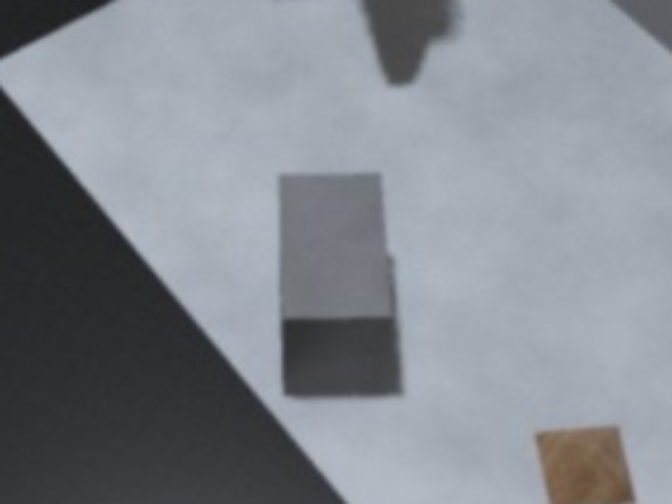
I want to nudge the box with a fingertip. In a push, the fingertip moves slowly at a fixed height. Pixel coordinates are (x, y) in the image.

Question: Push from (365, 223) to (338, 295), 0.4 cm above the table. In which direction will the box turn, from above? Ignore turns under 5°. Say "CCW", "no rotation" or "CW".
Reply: no rotation
